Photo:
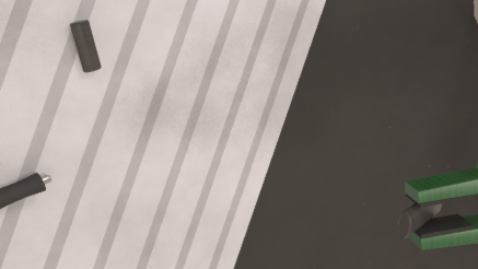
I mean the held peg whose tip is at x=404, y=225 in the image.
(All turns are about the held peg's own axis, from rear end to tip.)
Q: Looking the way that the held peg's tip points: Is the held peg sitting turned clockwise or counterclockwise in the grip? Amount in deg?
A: counterclockwise, 7.5°

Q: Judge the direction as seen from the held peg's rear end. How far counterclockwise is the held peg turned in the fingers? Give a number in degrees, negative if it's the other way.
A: 7.5

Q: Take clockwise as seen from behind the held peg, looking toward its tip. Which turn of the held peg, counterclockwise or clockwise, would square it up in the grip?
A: clockwise

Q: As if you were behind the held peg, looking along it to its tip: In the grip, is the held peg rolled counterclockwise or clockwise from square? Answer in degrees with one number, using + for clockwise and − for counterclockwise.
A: -7.5
